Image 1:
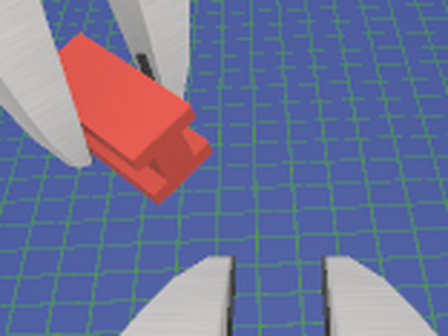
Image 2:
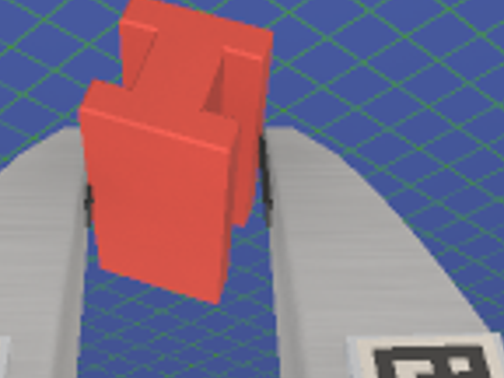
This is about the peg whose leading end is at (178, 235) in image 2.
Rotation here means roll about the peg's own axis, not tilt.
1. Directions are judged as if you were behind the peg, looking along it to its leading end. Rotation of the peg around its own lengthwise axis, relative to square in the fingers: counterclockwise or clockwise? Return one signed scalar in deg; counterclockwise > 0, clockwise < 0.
-18.8
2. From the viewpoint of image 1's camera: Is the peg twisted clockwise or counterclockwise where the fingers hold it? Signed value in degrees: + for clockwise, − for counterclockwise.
-18.8
